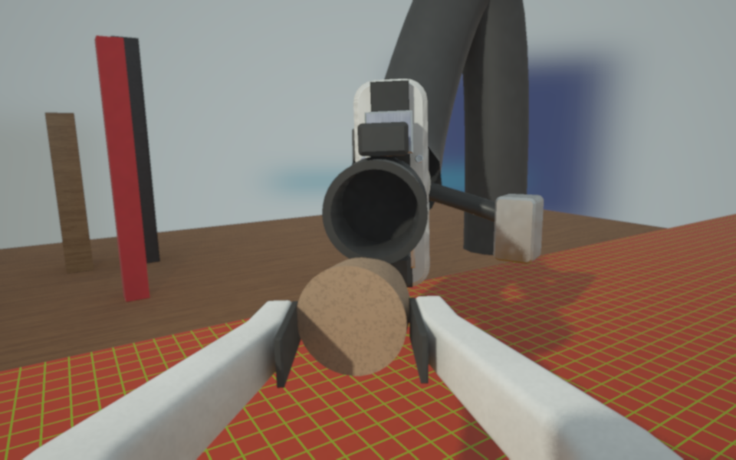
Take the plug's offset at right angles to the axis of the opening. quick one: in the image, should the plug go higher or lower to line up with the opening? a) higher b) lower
a
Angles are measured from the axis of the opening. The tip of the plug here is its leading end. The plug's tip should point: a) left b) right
a
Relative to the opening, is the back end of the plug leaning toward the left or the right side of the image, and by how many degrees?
Toward the left side, 9 degrees
